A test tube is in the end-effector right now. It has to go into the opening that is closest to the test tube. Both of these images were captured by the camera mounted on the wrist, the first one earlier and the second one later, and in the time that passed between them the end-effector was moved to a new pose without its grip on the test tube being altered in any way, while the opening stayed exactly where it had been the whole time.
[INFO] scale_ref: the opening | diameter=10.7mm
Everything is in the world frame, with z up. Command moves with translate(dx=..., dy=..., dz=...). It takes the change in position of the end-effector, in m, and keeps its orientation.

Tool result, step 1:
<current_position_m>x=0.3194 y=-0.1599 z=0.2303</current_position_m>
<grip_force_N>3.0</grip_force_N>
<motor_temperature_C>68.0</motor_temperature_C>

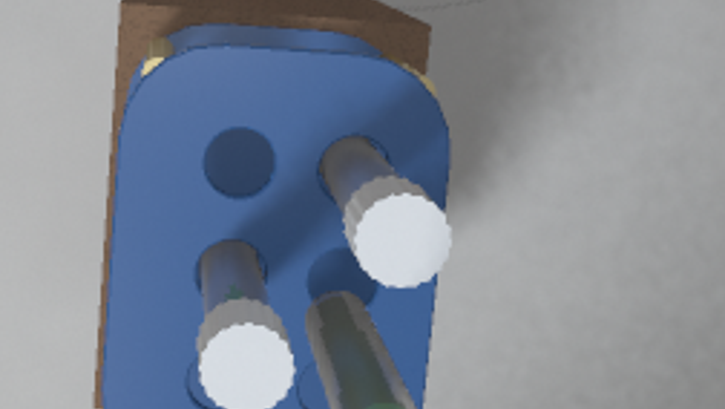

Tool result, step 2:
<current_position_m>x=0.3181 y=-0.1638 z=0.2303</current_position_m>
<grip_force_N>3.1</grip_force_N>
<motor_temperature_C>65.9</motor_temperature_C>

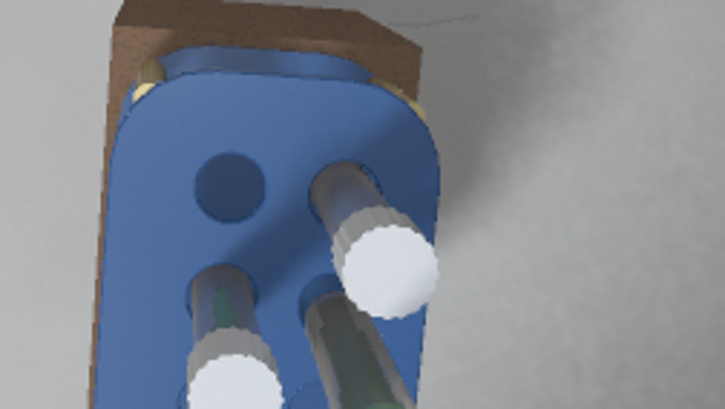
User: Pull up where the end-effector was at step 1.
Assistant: x=0.3194 y=-0.1599 z=0.2303
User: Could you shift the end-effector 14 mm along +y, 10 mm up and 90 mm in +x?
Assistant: translate(dx=0.0900, dy=0.0140, dz=0.0100)
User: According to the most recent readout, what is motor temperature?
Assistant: 65.9 C
